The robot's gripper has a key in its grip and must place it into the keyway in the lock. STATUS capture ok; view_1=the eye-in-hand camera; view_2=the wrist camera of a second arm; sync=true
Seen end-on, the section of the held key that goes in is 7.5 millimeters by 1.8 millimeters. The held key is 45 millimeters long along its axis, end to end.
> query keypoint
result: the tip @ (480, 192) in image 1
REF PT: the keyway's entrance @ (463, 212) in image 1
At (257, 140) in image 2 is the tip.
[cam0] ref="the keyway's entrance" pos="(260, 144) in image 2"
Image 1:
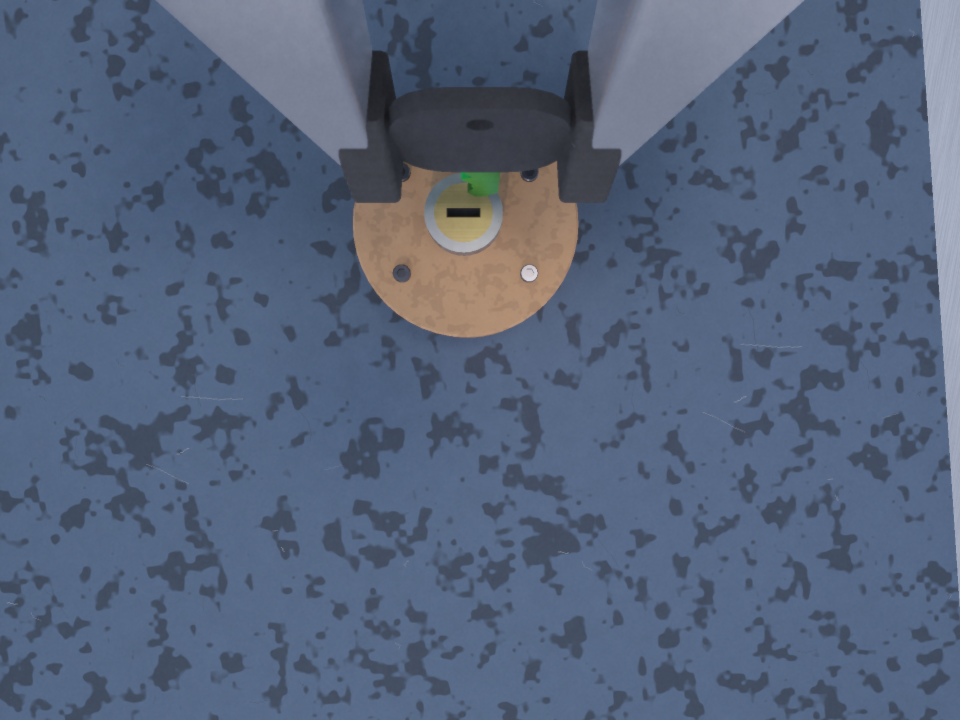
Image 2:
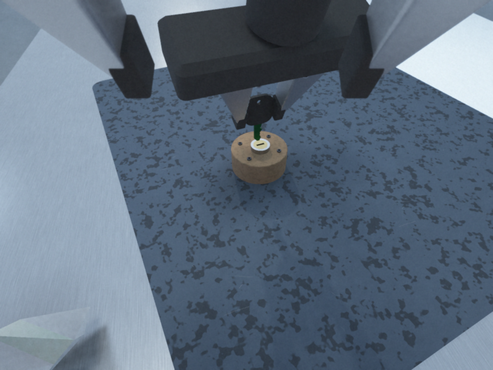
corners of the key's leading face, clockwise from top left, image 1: (474, 187), (485, 187), (485, 196), (474, 196)
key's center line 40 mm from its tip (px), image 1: (480, 113)
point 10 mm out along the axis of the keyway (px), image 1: (462, 201)
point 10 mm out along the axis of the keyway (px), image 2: (260, 135)
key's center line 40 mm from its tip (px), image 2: (258, 100)
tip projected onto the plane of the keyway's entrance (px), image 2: (257, 146)
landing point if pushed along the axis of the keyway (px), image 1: (480, 201)
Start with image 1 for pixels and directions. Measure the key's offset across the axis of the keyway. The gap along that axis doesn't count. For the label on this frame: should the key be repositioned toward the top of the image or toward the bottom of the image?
Bottom
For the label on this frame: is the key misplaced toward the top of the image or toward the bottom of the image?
Top
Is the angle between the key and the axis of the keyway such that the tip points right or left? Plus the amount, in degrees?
0 degrees
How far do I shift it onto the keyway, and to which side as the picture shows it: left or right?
3.8 mm to the left
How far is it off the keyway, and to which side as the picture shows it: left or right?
3.8 mm to the right
